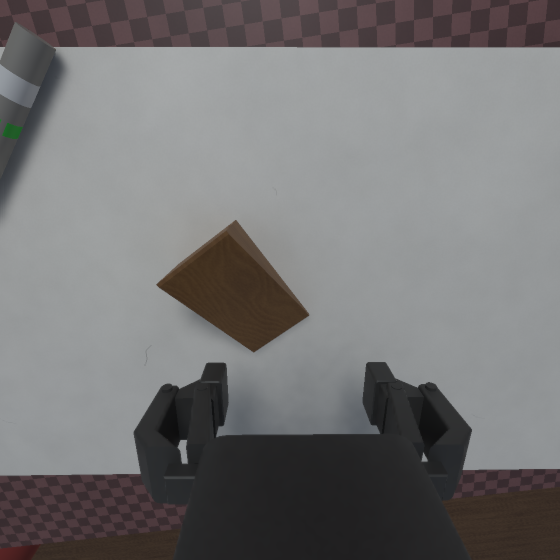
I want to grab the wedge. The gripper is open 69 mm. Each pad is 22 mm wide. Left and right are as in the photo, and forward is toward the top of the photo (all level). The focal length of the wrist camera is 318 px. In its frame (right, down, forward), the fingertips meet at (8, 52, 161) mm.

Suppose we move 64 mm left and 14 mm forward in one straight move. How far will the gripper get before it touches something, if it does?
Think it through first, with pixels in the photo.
Path of the gripper's tip: (296, 383) to (167, 360)
Height above the table: 49 mm to 49 mm
Nothing is in the way.
Answer: All the way

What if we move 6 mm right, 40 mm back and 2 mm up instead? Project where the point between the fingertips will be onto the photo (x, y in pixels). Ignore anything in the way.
(306, 448)

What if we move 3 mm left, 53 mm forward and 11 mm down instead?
(290, 276)
